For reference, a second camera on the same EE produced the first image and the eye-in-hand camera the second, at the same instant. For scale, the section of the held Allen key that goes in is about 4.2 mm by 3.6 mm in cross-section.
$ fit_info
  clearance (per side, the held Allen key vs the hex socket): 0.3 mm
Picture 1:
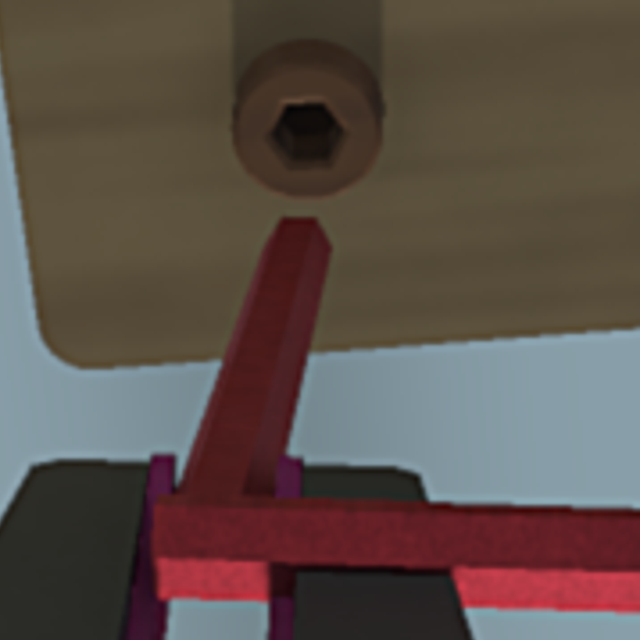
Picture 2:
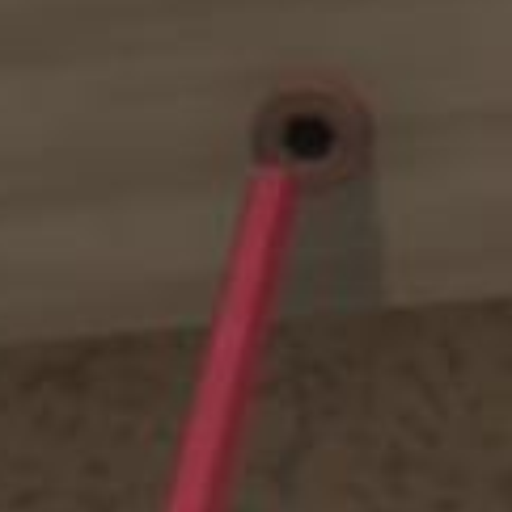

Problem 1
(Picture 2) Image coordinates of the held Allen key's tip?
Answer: (274, 186)
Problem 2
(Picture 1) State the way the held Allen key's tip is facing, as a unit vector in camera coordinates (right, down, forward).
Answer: [0.02, -0.19, 0.98]
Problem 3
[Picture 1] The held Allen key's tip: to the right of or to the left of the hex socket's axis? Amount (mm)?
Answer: 0.1 mm left
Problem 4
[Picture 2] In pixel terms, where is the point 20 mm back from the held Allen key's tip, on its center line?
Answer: (241, 321)
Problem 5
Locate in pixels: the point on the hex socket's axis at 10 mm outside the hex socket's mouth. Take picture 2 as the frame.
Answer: (288, 167)
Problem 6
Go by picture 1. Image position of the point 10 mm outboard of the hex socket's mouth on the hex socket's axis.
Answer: (303, 194)
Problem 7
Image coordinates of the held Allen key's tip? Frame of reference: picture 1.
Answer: (298, 245)
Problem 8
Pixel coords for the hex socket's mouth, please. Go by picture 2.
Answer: (307, 140)
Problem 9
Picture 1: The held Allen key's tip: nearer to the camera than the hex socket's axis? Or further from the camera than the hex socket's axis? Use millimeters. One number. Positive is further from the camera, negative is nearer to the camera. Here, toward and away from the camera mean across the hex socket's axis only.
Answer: 0.2
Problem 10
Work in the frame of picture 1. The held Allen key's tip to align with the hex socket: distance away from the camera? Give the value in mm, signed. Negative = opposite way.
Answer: -0.2
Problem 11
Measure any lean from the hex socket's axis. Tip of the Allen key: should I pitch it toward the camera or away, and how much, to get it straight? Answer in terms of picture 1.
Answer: Toward, 16.0°
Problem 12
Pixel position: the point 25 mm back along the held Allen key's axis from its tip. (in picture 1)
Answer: (279, 311)
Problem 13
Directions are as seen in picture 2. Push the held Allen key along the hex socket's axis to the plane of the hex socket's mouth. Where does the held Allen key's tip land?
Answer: (308, 138)
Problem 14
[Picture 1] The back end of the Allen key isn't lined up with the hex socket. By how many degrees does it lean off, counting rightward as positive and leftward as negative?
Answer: -1.9°
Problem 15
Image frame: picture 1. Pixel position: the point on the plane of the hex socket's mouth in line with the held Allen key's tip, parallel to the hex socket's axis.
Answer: (305, 136)
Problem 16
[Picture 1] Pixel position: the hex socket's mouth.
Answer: (307, 134)
